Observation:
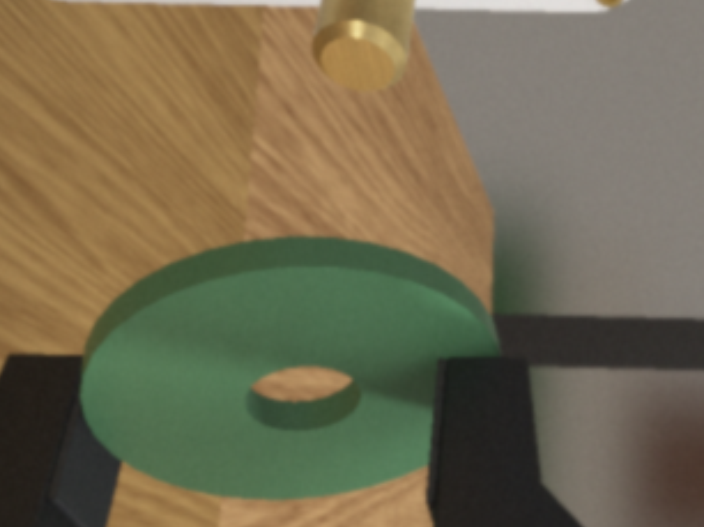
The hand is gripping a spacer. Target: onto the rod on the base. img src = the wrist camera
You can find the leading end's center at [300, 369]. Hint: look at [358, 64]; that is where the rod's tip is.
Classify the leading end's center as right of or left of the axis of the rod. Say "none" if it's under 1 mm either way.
none
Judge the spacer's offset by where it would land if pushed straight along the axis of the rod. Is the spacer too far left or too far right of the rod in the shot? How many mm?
Left, 0.6 mm
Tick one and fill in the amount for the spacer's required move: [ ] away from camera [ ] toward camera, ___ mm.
Toward camera, 4.4 mm
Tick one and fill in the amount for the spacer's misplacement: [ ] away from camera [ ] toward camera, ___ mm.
Away from camera, 4.4 mm
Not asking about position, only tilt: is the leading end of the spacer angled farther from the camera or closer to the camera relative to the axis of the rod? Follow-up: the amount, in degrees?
Farther, 8°
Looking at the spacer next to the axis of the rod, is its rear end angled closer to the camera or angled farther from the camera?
Closer
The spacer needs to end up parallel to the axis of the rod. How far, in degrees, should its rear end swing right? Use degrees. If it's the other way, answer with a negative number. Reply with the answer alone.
-12
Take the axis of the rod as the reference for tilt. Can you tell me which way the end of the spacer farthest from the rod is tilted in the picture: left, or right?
Right
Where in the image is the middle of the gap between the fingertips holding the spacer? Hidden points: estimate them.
[280, 384]
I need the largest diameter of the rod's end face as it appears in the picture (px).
75 px
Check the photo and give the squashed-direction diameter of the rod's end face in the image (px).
51 px
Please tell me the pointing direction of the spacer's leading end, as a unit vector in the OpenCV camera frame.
[-0.21, -0.82, 0.53]
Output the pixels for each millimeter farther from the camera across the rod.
5.3
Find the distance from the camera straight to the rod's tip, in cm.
15.5 cm
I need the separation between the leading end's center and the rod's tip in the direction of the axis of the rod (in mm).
45.1 mm
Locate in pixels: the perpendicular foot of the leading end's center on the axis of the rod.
[309, 353]
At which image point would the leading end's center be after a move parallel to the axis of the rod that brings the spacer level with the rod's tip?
[349, 86]
